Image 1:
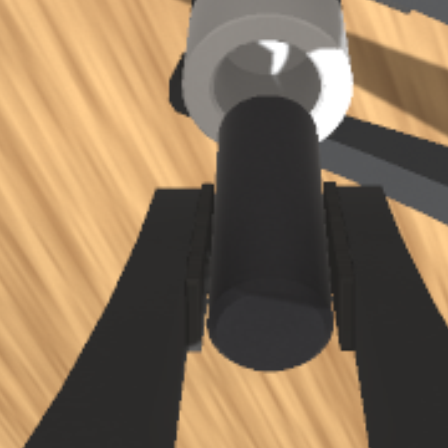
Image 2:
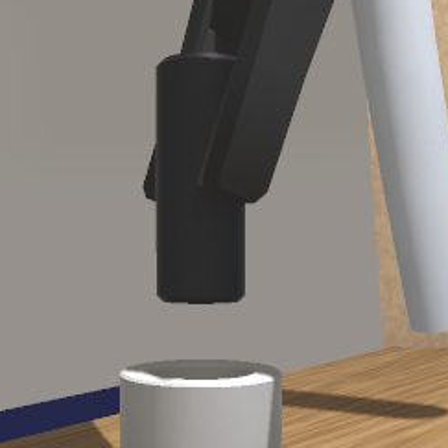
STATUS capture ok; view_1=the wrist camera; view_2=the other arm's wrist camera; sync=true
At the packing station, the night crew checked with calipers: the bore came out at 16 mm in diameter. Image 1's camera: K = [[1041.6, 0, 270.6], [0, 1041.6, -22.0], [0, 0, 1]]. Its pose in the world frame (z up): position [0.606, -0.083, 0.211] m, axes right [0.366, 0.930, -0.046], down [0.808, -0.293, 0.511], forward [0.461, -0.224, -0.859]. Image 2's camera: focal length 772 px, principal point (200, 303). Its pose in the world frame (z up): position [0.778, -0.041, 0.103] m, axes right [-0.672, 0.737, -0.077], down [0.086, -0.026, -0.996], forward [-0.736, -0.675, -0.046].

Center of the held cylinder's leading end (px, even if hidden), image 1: (268, 132)
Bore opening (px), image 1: (267, 89)
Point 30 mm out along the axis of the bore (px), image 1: (269, 225)
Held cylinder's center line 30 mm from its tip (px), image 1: (269, 289)
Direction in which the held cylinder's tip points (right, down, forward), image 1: [-0.01, -0.46, 0.89]
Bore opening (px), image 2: (200, 370)
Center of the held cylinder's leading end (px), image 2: (200, 301)
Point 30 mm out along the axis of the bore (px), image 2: (200, 176)
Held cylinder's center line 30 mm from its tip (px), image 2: (200, 104)
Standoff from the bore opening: 11 mm
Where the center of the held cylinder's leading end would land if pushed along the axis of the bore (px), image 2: (200, 370)
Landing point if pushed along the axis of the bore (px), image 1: (267, 89)
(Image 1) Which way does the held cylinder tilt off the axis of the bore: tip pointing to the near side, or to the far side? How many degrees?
0.0 degrees
